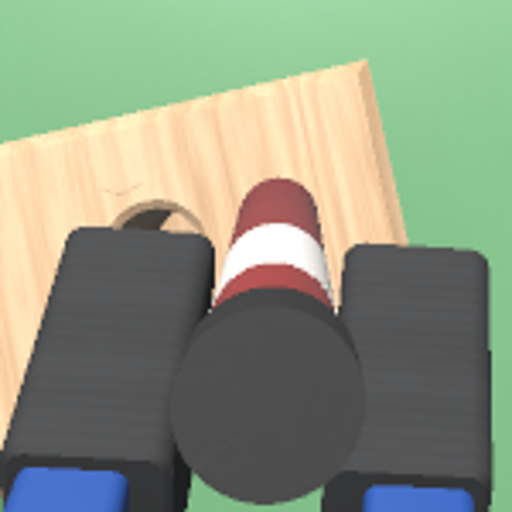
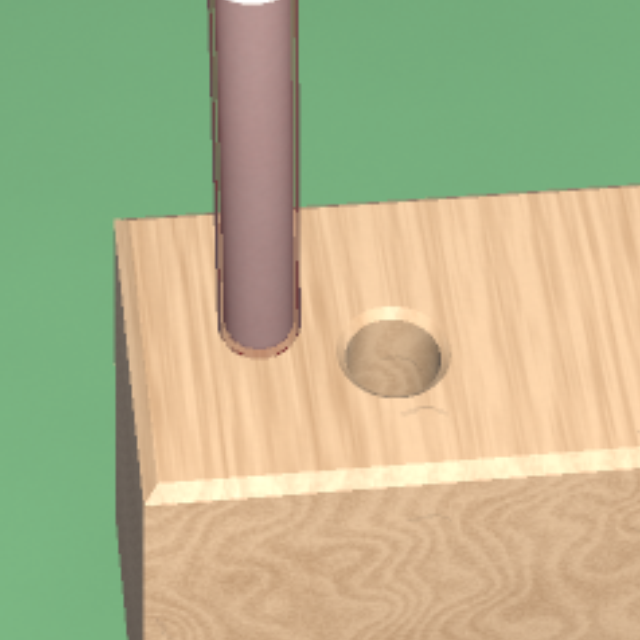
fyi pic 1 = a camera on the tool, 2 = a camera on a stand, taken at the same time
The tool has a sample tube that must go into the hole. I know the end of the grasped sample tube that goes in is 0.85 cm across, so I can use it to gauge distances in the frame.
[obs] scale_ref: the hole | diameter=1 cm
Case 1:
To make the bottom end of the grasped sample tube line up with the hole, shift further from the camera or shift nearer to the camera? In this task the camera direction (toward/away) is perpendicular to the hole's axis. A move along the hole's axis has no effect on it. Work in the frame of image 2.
Further
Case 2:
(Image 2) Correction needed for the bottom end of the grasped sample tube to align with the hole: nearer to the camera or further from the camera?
Further
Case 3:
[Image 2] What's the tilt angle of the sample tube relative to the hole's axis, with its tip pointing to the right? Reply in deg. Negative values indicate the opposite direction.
3
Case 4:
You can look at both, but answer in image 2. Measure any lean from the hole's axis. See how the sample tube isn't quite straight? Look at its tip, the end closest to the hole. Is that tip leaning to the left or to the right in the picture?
Right
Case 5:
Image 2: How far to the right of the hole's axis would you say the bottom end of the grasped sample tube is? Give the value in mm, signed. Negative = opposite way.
-14
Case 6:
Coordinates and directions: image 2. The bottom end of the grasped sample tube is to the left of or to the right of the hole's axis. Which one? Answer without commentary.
Left
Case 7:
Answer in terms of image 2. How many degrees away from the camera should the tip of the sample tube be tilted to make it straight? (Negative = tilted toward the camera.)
5°
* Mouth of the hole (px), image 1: (155, 254)
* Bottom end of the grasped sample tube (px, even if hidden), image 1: (278, 216)
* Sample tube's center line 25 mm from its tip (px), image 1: (277, 243)
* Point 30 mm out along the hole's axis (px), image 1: (116, 266)
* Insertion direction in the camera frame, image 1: [-0.07, 0.15, 0.99]
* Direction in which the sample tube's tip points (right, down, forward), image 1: [-0.12, 0.07, 0.99]
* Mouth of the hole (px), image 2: (393, 351)
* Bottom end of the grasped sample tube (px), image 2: (259, 331)
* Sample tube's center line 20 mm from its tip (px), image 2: (256, 193)
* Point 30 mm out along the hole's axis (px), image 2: (411, 166)
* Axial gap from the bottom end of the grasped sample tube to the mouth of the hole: 6 mm
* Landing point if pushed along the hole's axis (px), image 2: (257, 369)
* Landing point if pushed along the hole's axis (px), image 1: (281, 216)
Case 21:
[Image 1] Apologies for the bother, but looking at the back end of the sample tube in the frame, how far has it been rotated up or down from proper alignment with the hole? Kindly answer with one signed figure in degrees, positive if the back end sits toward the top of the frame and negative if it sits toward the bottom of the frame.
-5°
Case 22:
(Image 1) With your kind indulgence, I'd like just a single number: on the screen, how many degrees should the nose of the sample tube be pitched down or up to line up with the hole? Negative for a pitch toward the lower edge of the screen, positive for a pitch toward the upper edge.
-5°
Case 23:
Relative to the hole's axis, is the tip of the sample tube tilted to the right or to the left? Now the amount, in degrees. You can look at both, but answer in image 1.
3° left
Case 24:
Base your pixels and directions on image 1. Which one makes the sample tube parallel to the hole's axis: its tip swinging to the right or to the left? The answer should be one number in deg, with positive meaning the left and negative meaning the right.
-3
